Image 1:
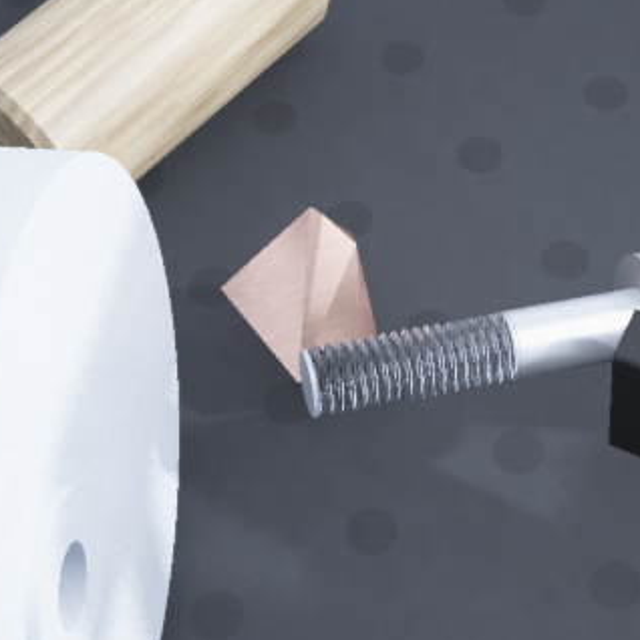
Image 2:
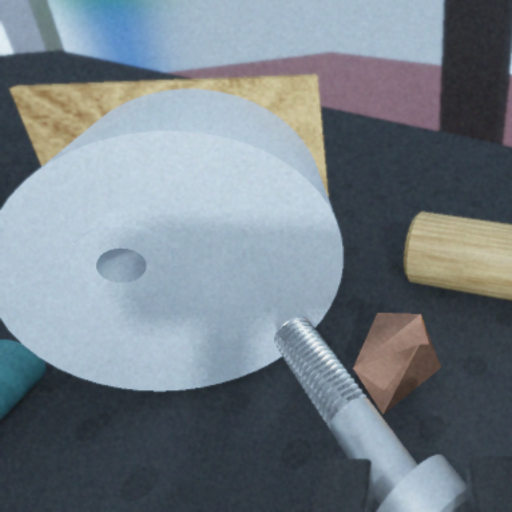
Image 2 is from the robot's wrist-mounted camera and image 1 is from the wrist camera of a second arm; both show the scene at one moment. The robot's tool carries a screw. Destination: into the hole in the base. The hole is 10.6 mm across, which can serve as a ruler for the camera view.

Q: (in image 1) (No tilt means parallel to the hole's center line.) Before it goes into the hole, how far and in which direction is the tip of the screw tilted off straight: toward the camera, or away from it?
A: 15° toward the camera

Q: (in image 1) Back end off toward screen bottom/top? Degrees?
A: Toward screen top, 15°

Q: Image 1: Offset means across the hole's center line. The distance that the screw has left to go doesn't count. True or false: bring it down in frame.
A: True

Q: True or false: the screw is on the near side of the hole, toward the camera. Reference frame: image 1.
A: False

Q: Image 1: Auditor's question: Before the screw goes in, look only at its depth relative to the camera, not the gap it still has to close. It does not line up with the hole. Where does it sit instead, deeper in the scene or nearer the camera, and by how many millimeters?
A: Deeper in the scene, 31.4 mm
